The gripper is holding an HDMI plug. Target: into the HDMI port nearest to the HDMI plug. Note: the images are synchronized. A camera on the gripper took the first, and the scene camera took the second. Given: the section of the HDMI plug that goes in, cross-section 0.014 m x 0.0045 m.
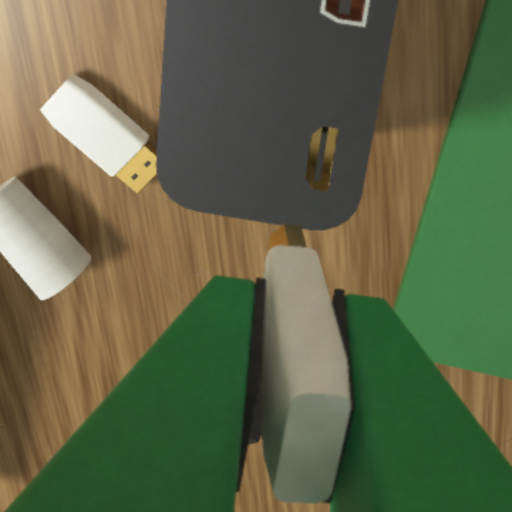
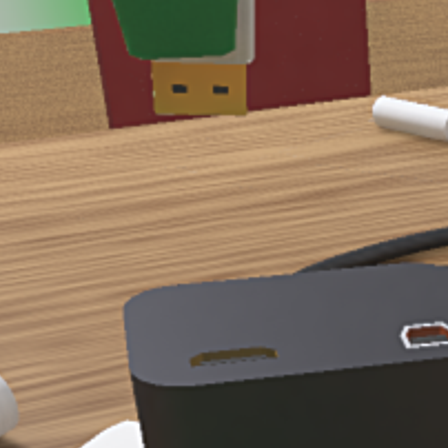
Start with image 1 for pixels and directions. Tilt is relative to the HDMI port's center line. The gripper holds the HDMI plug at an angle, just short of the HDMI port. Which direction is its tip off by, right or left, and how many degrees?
Left, 11 degrees
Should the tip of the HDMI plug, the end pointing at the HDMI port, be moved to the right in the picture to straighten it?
Yes
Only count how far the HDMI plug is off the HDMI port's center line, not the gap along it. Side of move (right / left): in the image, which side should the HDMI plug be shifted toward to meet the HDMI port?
Right
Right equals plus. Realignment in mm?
4.0 mm
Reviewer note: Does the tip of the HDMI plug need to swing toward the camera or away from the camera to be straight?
The tip needs to swing 5° toward the camera.
